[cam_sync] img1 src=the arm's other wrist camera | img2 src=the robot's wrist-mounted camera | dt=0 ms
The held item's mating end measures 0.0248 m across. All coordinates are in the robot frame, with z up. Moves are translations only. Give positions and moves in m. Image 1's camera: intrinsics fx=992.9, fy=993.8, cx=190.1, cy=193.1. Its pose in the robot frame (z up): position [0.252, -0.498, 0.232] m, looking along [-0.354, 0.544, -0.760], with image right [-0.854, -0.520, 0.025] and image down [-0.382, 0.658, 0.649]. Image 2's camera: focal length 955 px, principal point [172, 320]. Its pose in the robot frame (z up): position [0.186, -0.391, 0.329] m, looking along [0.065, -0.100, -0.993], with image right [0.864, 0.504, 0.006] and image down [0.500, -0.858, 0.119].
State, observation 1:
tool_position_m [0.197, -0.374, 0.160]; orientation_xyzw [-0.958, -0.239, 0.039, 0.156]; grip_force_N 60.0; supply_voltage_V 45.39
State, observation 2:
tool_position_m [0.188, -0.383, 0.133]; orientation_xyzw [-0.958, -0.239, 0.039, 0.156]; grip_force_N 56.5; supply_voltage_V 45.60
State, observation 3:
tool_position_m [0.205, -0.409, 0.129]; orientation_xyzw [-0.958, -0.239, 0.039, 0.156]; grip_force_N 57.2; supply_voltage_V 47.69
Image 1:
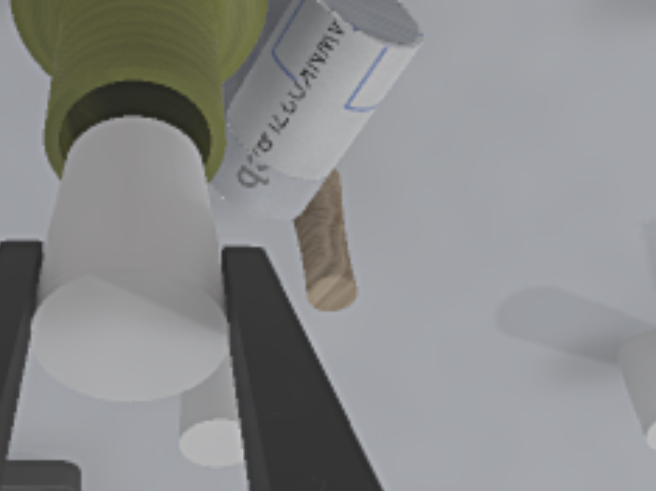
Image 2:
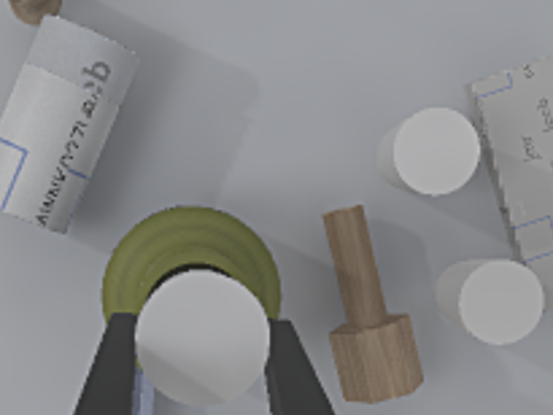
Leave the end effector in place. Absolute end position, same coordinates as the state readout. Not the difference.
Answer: [0.205, -0.409, 0.129]
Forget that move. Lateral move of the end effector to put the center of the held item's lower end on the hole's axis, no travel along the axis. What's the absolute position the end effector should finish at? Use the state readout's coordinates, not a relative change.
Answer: [0.205, -0.409, 0.129]
